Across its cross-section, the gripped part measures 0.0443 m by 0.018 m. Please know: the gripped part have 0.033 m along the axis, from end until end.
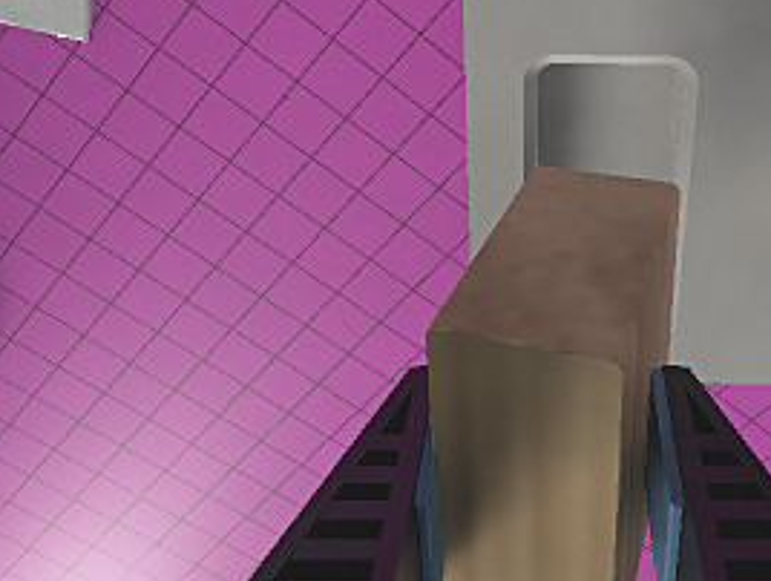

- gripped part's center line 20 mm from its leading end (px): (559, 436)
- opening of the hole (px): (604, 214)
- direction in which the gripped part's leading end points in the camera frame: [0.27, -0.39, 0.88]
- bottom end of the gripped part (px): (600, 327)
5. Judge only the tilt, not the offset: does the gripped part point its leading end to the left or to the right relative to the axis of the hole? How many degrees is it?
16° right
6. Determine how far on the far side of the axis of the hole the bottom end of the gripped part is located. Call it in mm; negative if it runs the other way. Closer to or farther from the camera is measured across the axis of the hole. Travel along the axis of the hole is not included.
3.3
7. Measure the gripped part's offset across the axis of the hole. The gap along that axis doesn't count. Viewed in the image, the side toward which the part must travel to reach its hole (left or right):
Right
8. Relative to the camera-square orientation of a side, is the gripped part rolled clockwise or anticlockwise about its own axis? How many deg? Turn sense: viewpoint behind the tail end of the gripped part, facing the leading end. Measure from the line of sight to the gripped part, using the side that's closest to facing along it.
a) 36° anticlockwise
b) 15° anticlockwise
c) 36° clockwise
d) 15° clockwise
b
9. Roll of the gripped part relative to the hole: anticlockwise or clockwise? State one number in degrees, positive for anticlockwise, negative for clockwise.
1
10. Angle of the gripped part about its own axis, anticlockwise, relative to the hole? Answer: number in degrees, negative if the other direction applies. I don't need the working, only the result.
1
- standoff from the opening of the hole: 21.9 mm
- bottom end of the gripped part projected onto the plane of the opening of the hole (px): (592, 234)
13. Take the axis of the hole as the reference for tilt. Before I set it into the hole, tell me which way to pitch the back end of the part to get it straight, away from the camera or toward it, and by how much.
Away from the camera by 3°
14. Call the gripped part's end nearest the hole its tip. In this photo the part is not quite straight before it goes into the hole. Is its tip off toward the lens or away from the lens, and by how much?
Away from the lens, 3°
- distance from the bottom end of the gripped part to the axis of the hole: 3.9 mm
